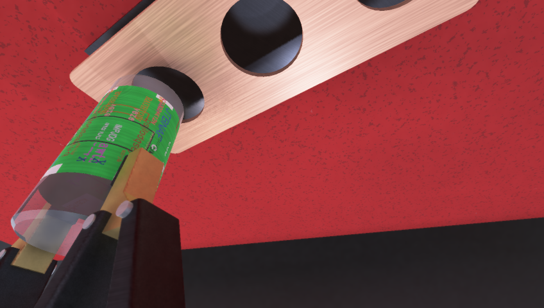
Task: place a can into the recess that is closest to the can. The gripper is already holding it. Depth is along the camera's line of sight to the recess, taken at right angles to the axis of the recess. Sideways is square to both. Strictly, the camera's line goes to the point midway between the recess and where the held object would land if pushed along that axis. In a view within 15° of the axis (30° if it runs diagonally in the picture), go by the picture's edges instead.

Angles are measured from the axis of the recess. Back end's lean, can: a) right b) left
b
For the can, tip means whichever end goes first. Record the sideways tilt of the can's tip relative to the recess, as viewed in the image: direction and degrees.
Right, 2°
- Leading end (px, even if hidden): (149, 103)
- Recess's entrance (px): (169, 97)
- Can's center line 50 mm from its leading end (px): (114, 169)
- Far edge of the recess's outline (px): (159, 119)
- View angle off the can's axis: 43°
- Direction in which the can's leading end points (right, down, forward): [0.00, -0.74, 0.67]
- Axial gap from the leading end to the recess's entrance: 11.0 mm
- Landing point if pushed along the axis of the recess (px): (154, 91)
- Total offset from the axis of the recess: 8.6 mm
